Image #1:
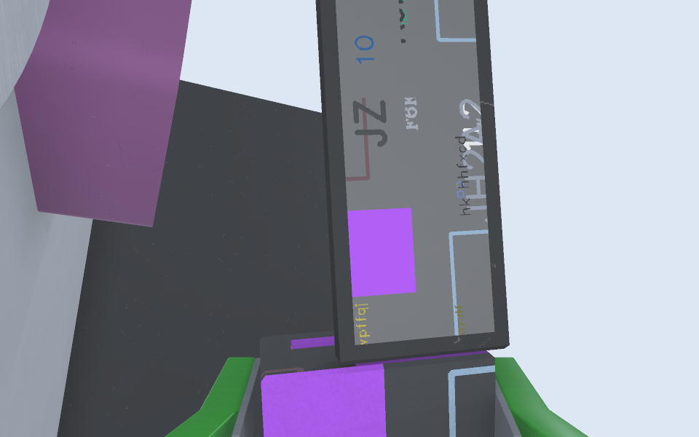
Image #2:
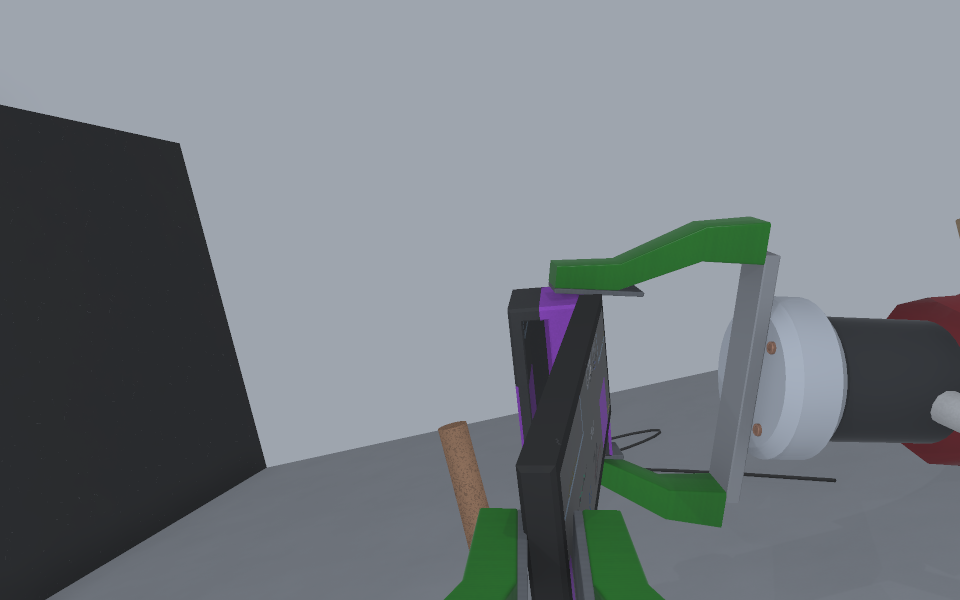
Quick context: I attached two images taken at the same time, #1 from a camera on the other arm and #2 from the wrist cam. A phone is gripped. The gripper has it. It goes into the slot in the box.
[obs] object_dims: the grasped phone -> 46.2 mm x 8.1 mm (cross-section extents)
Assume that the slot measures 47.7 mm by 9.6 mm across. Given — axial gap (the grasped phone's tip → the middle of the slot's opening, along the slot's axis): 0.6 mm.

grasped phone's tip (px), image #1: [422, 354]
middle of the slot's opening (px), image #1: [370, 336]
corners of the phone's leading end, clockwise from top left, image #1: [340, 359], [494, 344], [504, 348], [343, 365]
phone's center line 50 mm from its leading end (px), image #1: [411, 168]
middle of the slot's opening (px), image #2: [541, 381]
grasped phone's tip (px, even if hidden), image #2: [595, 353]
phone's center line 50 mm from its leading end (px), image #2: [582, 409]
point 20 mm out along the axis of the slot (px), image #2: [539, 402]
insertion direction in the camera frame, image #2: [0.11, -0.27, 0.96]
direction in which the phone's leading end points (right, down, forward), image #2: [0.23, -0.28, 0.93]
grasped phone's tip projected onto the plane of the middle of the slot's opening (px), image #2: [595, 352]
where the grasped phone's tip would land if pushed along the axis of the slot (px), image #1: [422, 356]
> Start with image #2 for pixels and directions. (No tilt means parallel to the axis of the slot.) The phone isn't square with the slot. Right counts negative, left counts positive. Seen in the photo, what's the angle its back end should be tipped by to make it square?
-7°
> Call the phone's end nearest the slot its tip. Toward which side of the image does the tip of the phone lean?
Right
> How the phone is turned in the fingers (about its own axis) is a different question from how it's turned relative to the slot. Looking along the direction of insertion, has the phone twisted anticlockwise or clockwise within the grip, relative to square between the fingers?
anticlockwise
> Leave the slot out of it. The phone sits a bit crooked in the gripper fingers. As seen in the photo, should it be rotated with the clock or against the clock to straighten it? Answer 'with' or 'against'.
with
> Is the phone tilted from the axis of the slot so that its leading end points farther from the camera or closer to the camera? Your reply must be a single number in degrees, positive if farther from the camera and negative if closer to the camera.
0
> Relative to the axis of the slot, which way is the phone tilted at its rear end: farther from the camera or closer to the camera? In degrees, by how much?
0°
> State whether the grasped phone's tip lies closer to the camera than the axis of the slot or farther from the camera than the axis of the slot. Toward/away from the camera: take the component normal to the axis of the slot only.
closer
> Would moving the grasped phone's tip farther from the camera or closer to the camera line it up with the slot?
farther
